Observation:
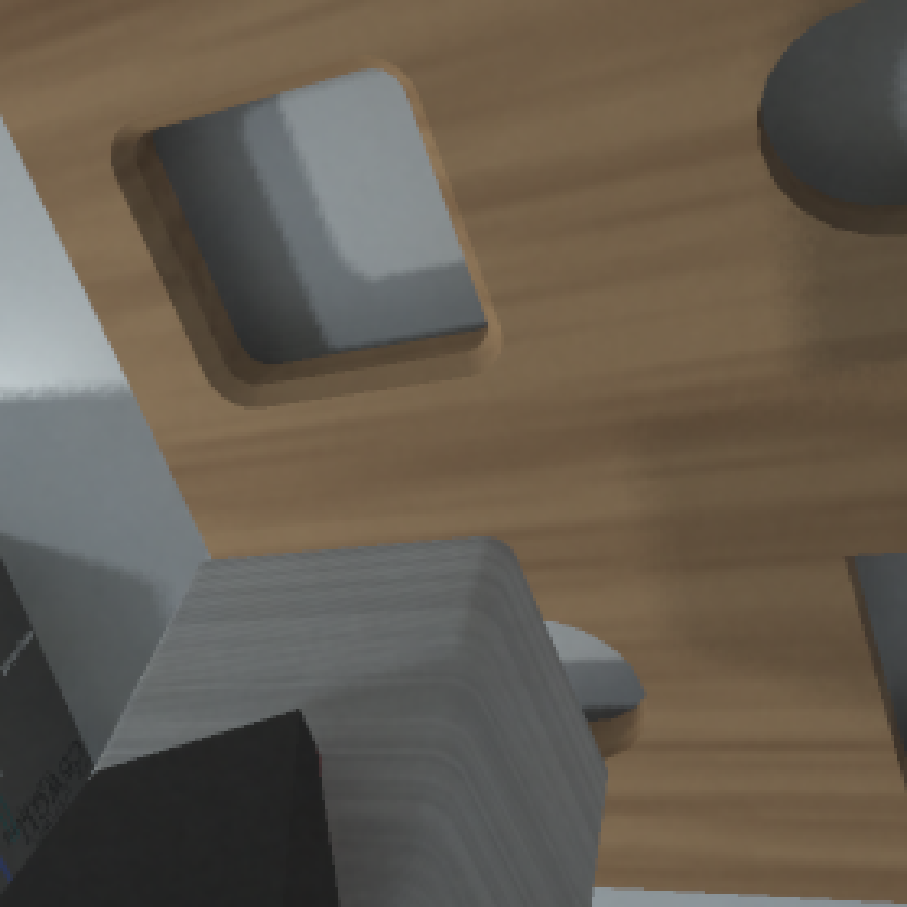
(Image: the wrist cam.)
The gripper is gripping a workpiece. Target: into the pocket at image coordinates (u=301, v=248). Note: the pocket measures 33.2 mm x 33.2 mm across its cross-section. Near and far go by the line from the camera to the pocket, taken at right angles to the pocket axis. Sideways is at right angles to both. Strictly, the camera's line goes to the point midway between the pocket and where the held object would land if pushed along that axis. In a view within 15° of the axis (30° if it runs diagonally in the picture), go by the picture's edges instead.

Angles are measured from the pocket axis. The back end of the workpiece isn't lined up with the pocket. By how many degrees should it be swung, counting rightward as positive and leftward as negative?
-4°
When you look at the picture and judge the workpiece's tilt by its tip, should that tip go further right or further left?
The tip should go further right.
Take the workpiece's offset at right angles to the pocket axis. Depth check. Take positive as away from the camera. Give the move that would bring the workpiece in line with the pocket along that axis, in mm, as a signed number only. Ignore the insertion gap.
-14
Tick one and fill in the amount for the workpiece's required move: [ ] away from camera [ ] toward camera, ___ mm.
Toward camera, 14 mm
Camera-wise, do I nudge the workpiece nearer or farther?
nearer
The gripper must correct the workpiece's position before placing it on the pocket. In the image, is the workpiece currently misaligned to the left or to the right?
To the right
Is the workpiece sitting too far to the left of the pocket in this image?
No
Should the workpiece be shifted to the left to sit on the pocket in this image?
Yes
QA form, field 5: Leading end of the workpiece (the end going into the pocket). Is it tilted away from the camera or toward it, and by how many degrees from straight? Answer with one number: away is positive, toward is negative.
-4°
